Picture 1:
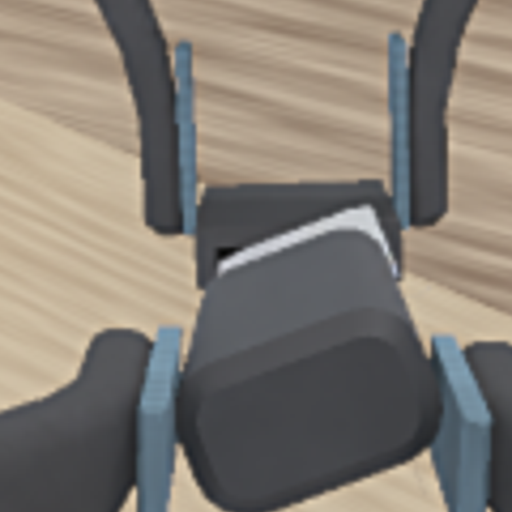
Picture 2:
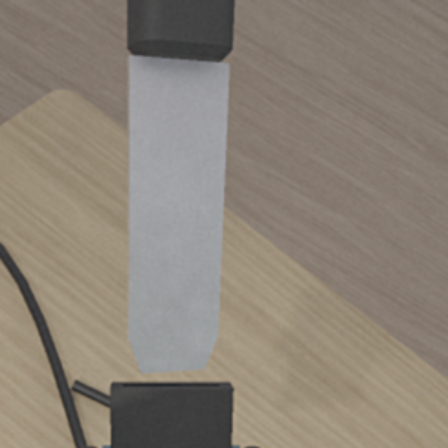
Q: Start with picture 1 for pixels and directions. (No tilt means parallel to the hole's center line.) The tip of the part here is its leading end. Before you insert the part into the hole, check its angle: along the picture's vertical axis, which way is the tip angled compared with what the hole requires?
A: Down
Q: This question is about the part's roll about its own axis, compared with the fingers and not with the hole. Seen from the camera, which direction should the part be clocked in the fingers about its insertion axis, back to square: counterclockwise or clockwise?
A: clockwise
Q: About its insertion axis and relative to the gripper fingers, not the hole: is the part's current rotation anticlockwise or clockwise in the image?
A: anticlockwise
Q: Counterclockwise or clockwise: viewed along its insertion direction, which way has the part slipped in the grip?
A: It has slipped counterclockwise in the grip.
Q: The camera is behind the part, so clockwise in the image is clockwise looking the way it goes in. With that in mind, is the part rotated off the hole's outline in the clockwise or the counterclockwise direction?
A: It's rotated off in the counterclockwise direction.
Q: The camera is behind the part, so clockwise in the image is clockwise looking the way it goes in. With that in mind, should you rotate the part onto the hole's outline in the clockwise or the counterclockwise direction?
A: Rotate it in the clockwise direction.
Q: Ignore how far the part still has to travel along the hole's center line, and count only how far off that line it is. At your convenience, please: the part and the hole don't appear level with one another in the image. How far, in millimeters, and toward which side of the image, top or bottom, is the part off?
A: Toward the top, 4 mm
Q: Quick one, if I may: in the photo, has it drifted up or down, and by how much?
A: Up, 4 mm
